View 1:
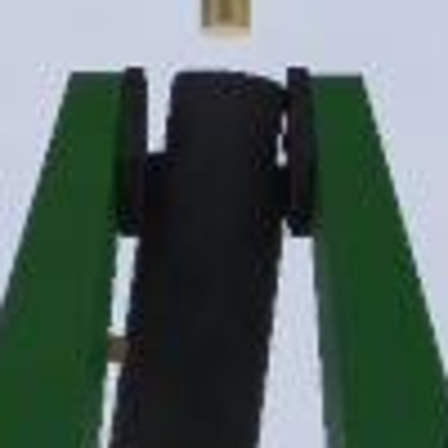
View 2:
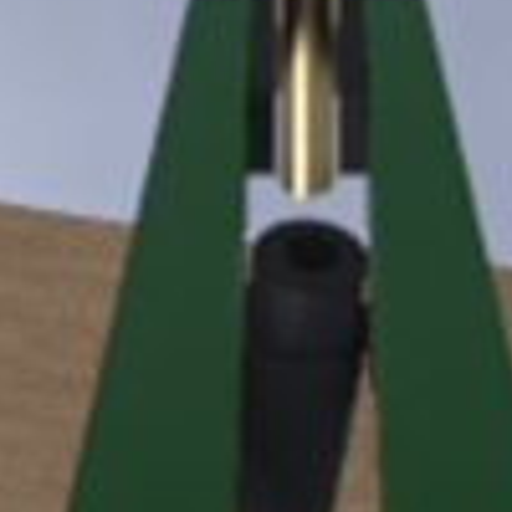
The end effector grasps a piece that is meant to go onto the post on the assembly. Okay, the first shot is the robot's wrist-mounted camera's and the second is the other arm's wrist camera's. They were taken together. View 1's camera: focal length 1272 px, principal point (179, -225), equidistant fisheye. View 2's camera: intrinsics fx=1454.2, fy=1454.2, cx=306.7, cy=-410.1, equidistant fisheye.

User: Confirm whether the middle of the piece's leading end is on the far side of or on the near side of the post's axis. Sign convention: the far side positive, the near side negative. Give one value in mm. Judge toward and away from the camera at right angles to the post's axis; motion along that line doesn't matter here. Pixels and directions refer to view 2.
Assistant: -4.2

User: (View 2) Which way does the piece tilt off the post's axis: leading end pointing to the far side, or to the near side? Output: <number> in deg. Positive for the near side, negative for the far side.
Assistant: 0

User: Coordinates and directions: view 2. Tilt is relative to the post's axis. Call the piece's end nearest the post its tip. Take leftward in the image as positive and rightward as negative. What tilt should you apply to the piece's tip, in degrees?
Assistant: 6°

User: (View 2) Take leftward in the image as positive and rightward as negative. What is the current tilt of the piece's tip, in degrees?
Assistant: -6°
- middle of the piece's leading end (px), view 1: (229, 82)
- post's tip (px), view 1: (225, 31)
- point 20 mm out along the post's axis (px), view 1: (224, 204)
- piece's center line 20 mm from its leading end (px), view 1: (207, 261)
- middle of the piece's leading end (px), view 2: (311, 253)
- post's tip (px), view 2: (307, 179)
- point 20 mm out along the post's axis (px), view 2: (307, 314)
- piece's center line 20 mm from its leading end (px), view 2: (291, 381)
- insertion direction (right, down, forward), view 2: [0.00, -0.97, -0.26]
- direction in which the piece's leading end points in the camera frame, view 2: [0.11, -0.96, -0.25]
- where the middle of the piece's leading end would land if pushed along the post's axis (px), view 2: (311, 204)
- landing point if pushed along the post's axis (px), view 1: (229, 22)

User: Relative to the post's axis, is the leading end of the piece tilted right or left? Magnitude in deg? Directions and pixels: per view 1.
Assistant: 6 deg right
